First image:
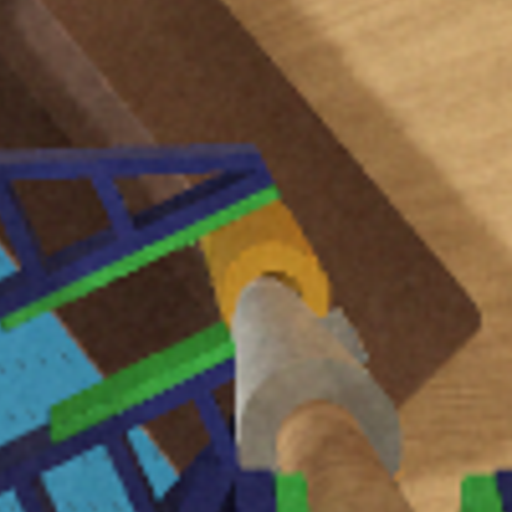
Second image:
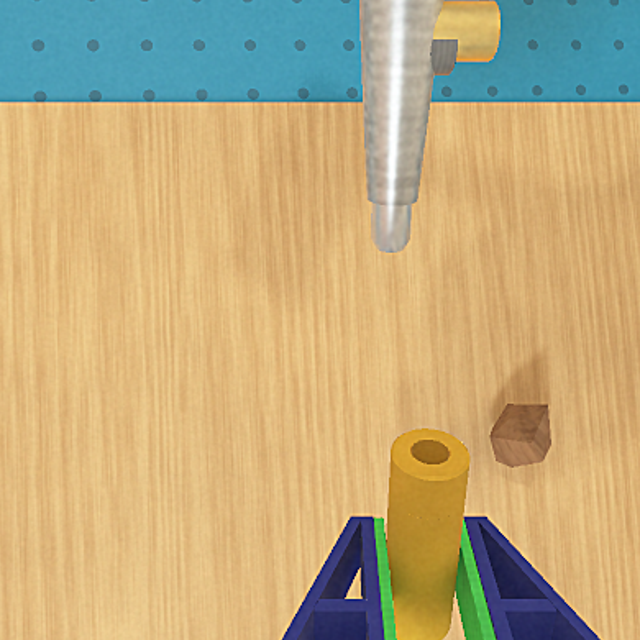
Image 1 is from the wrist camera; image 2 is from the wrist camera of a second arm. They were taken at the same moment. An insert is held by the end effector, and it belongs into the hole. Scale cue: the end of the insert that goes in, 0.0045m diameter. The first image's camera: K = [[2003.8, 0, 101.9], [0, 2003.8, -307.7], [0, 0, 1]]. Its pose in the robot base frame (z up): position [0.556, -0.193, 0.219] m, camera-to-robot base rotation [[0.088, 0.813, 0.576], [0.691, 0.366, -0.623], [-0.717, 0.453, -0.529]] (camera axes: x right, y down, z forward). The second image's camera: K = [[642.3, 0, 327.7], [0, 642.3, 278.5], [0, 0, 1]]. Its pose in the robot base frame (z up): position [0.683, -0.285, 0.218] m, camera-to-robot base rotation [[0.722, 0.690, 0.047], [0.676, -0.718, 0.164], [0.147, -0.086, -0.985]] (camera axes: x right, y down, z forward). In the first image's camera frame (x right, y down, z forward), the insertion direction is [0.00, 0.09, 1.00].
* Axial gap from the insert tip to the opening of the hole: 29.7 mm
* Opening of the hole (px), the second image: (430, 451)
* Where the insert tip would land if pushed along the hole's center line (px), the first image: (237, 237)
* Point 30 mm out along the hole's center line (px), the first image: (310, 379)
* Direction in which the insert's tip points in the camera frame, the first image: [0.00, 0.09, 1.00]
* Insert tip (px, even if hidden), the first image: (264, 303)
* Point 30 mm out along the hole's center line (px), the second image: (447, 242)
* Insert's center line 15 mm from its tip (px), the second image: (396, 113)
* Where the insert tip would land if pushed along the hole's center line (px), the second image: (380, 455)
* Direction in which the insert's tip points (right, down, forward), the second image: [0.00, 0.91, 0.41]
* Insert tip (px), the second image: (390, 247)
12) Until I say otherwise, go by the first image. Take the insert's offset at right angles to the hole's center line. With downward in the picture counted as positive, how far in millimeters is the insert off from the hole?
-5.8 mm
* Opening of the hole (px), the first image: (275, 299)
